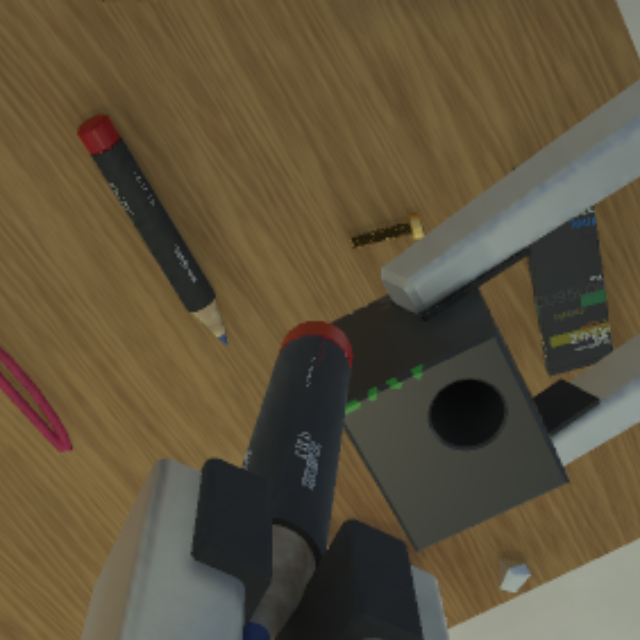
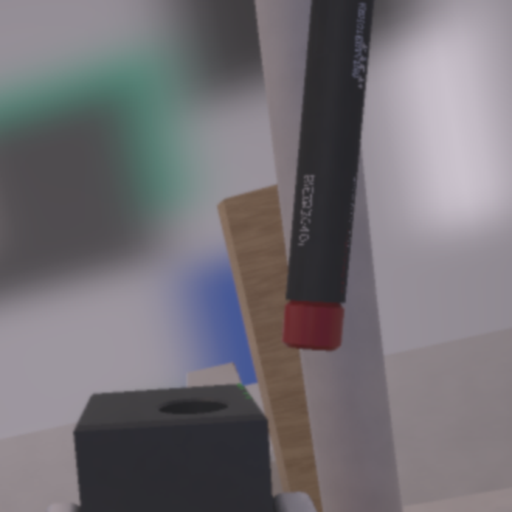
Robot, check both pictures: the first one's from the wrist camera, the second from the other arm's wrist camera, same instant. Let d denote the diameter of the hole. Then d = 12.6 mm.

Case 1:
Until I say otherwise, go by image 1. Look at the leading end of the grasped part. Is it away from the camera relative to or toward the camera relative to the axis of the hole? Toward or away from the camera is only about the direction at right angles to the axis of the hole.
toward
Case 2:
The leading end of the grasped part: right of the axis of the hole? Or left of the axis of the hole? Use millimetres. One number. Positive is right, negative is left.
-21.6
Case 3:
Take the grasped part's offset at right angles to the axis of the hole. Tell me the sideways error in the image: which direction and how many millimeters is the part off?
Left, 21.6 mm
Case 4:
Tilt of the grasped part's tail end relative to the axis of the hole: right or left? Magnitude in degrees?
4° left
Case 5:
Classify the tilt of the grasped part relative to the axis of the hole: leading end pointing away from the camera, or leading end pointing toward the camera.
away
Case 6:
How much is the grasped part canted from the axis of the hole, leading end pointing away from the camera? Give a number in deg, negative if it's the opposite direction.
+7
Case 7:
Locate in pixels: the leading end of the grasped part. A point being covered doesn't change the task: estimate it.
[316, 353]
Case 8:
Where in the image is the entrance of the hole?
[468, 414]
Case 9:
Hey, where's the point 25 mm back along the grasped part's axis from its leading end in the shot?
[304, 405]
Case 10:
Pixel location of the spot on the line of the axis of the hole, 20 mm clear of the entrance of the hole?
[486, 471]
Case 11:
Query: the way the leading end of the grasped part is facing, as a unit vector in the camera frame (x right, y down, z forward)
[0.09, -0.48, 0.87]
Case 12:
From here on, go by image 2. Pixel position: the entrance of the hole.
[192, 405]
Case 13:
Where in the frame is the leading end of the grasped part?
[310, 348]
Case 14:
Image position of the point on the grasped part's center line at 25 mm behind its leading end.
[322, 222]
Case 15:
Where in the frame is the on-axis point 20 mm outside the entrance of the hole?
[185, 296]
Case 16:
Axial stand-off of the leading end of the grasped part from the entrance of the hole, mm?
6.6 mm
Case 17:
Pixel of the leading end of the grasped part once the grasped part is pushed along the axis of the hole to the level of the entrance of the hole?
[312, 381]
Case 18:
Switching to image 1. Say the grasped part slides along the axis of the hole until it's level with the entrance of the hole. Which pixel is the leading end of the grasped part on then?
[314, 337]
